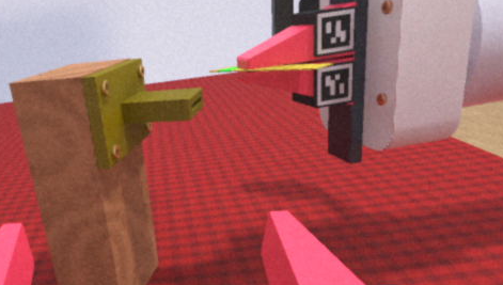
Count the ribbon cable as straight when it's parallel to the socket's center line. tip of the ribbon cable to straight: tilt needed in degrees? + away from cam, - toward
-21°

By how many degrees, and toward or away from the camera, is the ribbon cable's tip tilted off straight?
21 degrees, away from the camera.

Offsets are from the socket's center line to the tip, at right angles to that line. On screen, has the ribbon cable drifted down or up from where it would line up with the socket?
Up

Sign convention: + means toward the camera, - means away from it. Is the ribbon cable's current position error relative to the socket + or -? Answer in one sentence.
The error is -.

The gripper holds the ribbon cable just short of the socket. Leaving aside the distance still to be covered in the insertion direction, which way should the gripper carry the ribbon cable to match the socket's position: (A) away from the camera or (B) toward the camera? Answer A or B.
B

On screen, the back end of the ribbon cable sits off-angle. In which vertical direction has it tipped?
Down

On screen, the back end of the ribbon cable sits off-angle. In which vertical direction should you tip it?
Up

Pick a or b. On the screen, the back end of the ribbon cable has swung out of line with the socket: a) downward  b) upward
a
